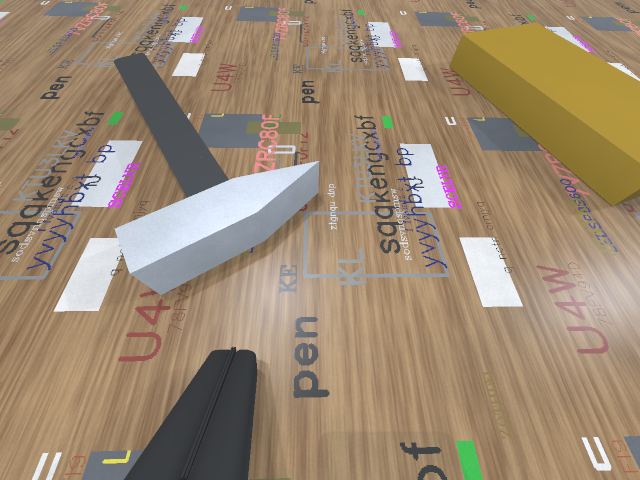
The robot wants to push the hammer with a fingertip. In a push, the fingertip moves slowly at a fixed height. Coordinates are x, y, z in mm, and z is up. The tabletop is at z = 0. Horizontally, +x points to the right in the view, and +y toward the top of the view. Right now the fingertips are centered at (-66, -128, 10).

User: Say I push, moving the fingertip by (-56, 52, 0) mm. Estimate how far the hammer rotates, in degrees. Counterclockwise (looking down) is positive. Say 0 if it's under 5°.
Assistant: -33

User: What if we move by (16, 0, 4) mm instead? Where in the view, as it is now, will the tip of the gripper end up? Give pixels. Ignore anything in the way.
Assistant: (276, 359)

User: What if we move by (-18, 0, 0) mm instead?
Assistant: (186, 360)
